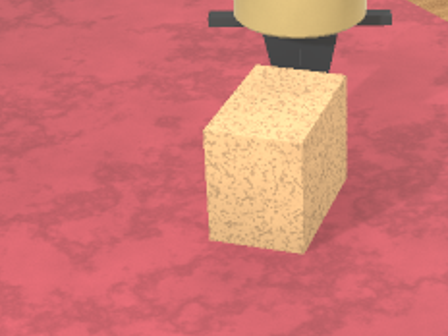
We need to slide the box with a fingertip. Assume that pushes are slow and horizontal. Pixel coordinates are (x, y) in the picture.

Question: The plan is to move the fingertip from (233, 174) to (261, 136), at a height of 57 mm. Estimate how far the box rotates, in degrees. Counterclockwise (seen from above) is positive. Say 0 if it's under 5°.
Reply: 0
